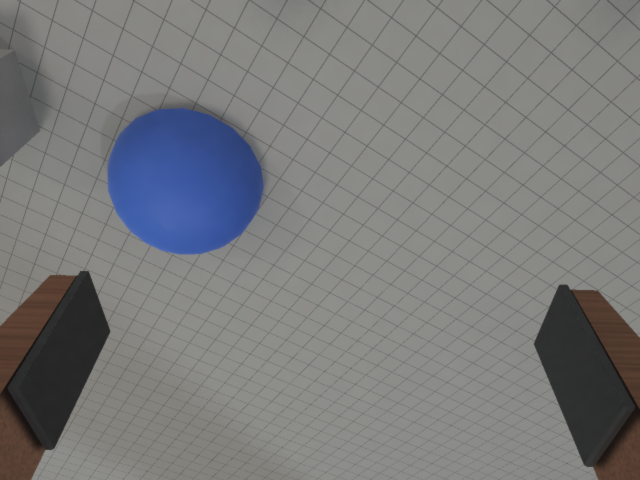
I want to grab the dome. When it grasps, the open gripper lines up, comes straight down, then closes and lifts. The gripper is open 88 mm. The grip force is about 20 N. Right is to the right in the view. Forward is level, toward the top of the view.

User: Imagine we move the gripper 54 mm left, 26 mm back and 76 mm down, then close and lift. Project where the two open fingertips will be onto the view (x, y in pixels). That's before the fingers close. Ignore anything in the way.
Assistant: (53, 200) and (299, 206)

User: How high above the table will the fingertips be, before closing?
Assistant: 19 mm

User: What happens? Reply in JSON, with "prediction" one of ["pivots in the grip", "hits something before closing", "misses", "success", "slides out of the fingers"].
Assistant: {"prediction": "slides out of the fingers"}
